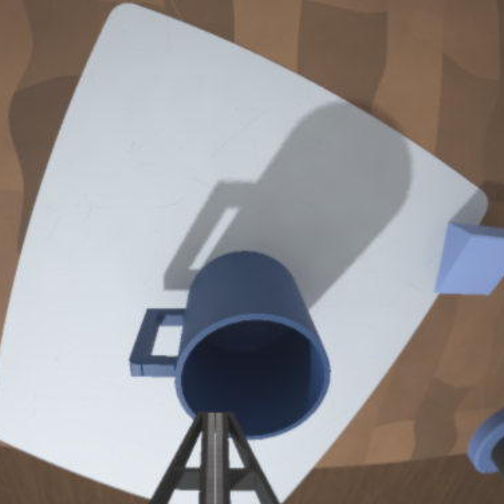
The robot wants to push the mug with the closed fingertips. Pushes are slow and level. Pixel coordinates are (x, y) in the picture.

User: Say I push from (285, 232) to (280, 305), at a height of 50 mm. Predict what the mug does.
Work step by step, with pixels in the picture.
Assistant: In the picture, it goes mostly down.
The center of mass is at (238, 332). Projected to the push's height, it's at (238, 337).
The push's line passes right of the center of mass.
Pushing down, right of the center of mass, turns it clockwise.
Answer: It slides, and turns clockwise by about 5° (seen from above).
